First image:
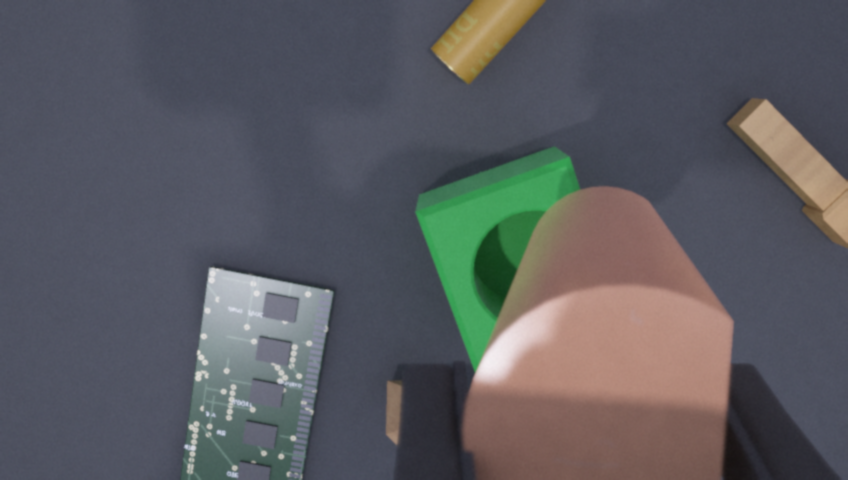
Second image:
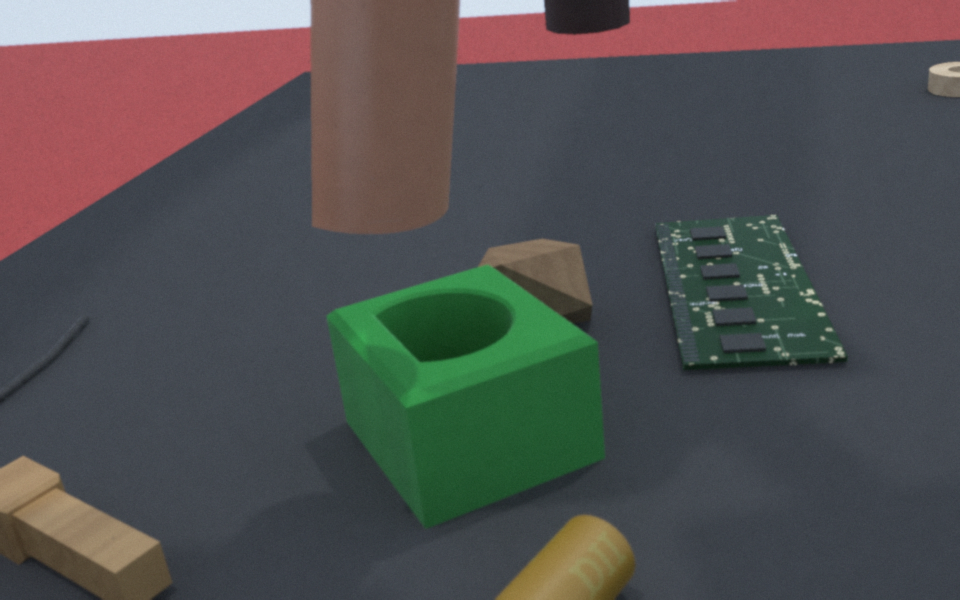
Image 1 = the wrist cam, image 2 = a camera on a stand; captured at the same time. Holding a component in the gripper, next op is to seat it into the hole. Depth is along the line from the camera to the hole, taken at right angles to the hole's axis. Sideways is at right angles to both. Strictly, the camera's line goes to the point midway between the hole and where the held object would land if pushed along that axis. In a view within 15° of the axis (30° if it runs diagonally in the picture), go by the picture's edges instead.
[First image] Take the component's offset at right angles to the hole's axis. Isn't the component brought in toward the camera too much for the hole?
Yes
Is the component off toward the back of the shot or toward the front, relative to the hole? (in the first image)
Toward the front
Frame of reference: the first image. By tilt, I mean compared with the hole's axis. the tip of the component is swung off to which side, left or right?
right
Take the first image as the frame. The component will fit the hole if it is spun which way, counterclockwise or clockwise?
counterclockwise
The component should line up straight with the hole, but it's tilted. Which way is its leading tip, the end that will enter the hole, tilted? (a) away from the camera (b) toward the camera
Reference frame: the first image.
a
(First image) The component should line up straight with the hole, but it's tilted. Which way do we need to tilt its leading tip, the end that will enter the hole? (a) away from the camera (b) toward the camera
b
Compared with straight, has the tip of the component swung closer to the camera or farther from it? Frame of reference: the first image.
farther
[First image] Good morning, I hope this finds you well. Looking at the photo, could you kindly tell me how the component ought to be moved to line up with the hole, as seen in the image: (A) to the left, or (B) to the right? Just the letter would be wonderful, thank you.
A
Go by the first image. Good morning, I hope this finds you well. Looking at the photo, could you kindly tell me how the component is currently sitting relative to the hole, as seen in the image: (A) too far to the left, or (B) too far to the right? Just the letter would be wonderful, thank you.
B
